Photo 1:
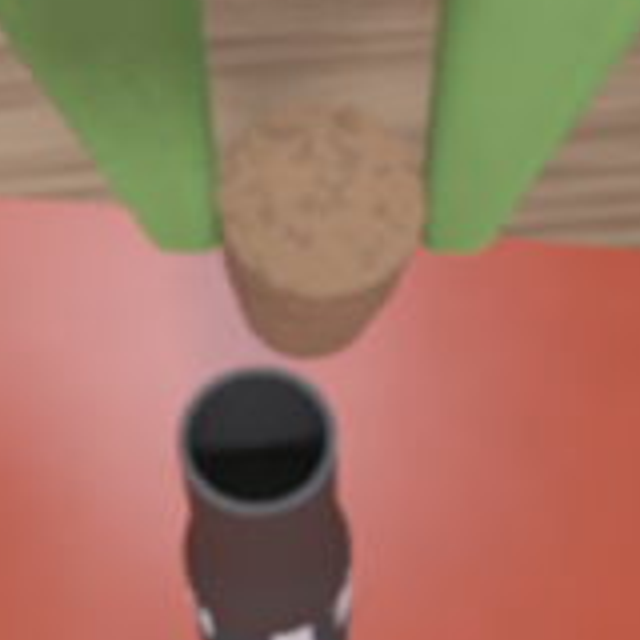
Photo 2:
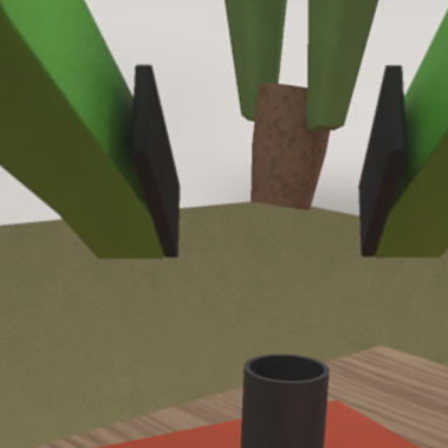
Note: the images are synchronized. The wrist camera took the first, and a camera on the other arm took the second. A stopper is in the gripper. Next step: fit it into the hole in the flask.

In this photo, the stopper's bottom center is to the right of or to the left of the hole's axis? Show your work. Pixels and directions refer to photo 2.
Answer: Bottom at (280, 206), hole at (286, 367)
Gap along the axis ≈ 43.8 mm
Pushed straight in, it lands at (272, 359)
Its miss has a component of 15.1 px left
Scale that way ≈ 3.57 px/mm
Offset = 15.1 / 3.57 = 4.2 mm
Final answer: left
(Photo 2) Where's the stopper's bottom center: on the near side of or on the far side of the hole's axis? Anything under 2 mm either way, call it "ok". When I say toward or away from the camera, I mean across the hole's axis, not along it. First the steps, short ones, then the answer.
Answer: Photo 2: bottom at (280, 206), hole at (286, 367)
Photo 1: bottom at (306, 295), hole at (257, 437)
Let g be the gap along the axis, d the offset away from photo 2's camera, and s the offset to the right in photo 2
s ≈ -4.2 mm
In photo 2 it looks 43.4 mm out along the axis: 0.94 g + 0.33 d = 43.4
In photo 1 it looks 16.4 mm out along the axis: 0.4 g - 0.65 d - 0.65 s = 16.4
Solving: g = 44.0 mm, d = 6.1 mm
Final answer: far side
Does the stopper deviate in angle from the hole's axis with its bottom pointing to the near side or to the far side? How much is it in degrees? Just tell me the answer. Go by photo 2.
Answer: near side, 9°
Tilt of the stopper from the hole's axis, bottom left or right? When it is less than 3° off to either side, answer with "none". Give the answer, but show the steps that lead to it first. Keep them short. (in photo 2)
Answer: Bottom at (280, 206)
30 mm back along its center line: (297, 94)
If it were straight, that would be at (286, 92)
The difference has a component of 11.1 px right
At about 3.79 px/mm, that's 11.1 / 3.79 = 2.9 mm
Its top leans asin(2.9 / 30) = 6° that way, so its bottom points left
Final answer: left
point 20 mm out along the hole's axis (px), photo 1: (252, 377)
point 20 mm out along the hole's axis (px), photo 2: (290, 297)
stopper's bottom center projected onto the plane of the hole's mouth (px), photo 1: (309, 442)
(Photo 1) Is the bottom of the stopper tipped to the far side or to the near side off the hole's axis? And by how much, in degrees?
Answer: far side, 10°
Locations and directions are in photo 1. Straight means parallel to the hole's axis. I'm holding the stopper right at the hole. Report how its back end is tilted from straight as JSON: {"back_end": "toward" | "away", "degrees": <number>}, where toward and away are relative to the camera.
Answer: {"back_end": "toward", "degrees": 10}
